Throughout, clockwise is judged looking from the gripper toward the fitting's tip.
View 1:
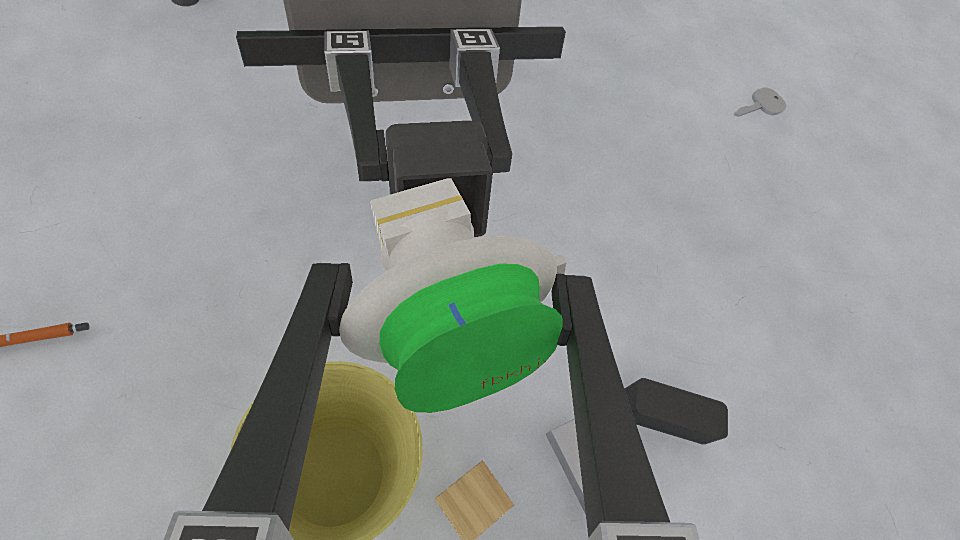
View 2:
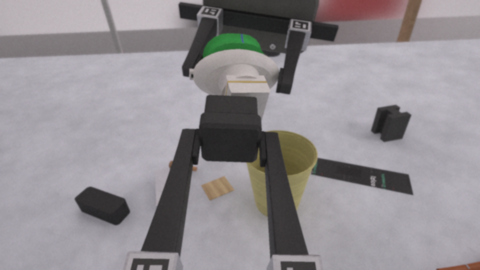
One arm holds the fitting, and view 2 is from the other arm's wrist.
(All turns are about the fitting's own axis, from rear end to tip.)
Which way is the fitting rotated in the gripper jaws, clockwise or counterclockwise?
counterclockwise

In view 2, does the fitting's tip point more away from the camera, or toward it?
toward
